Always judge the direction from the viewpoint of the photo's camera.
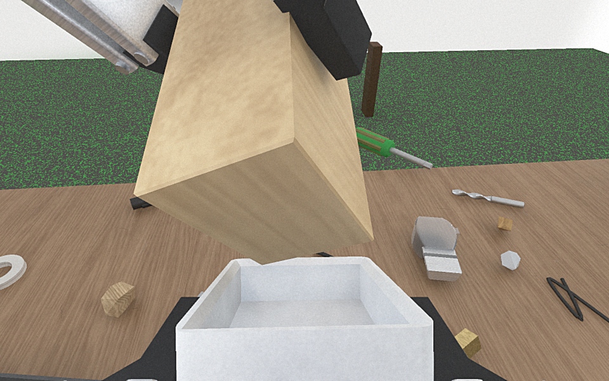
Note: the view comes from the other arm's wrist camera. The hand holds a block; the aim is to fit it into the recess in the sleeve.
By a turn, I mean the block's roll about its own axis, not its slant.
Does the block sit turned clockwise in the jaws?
Yes
